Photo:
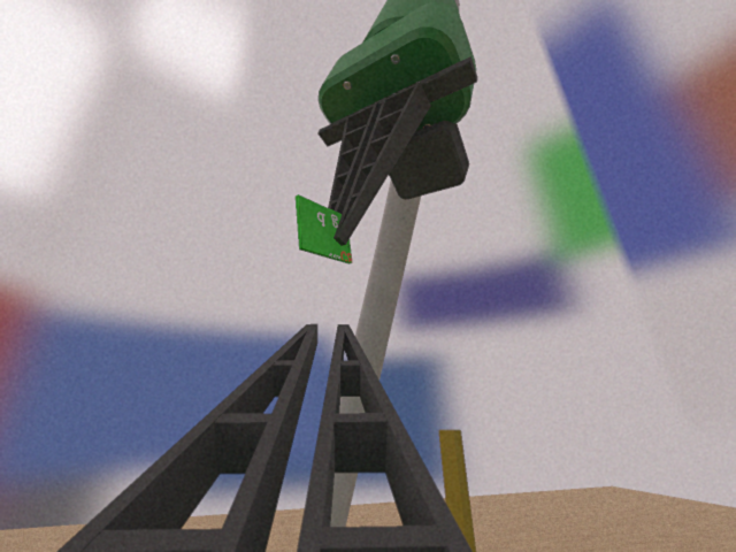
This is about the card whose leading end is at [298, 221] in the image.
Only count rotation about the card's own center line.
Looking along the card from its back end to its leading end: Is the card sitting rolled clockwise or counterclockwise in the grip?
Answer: clockwise
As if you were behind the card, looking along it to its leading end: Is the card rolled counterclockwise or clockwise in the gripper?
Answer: clockwise
